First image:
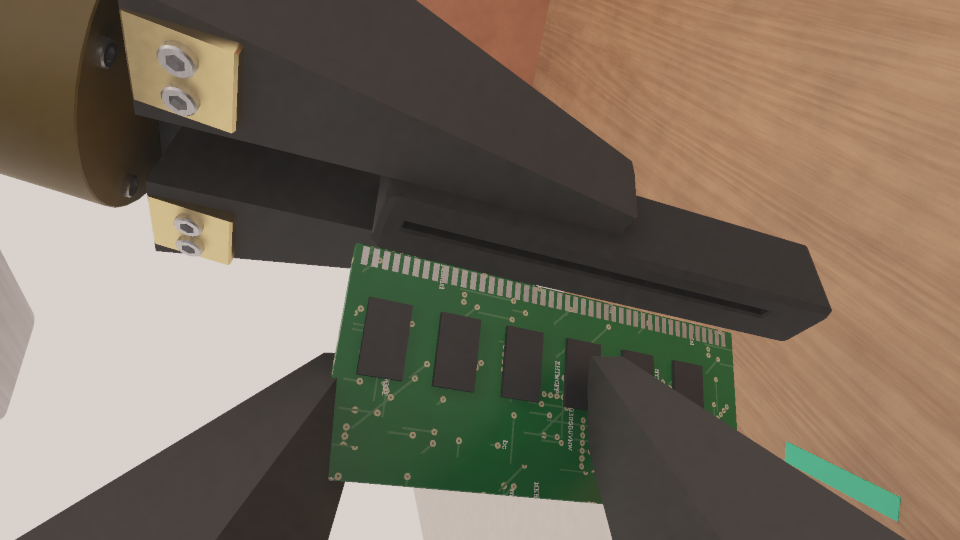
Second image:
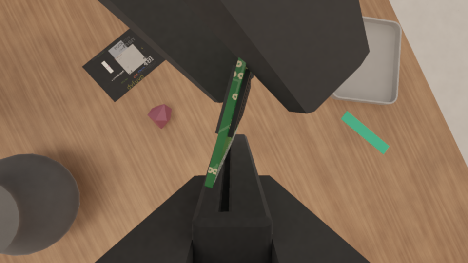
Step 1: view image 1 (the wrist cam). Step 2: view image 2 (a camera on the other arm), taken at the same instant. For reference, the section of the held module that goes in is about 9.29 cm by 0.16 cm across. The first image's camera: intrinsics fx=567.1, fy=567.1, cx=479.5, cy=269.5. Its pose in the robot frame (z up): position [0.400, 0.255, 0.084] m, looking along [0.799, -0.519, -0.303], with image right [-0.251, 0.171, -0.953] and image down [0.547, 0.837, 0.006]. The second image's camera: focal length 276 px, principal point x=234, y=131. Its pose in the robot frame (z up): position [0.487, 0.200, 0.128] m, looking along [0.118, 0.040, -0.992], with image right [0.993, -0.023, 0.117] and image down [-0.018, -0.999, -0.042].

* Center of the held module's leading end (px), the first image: x=567, y=294
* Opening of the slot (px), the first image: x=603, y=275
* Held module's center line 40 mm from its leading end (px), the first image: x=559, y=492
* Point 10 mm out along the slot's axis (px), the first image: x=608, y=313
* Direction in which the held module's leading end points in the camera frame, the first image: [0.09, -0.94, 0.34]
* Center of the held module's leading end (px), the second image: x=227, y=146
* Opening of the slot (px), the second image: x=227, y=159
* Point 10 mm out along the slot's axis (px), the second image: x=227, y=134
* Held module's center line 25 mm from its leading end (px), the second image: x=246, y=78
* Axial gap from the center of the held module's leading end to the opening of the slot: 7.1 mm
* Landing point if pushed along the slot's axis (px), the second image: x=228, y=165
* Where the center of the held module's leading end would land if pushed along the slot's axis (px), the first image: x=565, y=267

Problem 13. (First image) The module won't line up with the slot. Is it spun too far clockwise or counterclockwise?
It's spun 4.1° too far clockwise.

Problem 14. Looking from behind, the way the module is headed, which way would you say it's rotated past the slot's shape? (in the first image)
Clockwise.

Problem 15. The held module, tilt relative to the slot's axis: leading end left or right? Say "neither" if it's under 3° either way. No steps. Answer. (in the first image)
Right

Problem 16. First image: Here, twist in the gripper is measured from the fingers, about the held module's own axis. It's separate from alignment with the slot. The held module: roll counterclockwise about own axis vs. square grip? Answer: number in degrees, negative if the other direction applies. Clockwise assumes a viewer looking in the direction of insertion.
-23.5

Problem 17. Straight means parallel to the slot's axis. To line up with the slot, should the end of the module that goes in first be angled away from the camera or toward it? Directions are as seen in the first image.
away

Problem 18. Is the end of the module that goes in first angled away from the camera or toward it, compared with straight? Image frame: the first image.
toward

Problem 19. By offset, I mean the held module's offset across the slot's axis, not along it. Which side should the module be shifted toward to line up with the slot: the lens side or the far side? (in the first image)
the far side

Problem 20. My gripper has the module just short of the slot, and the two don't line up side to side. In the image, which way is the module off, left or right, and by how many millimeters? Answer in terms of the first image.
Left, 8.2 mm

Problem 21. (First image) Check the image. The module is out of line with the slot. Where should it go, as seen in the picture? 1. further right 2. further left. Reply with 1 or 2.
1
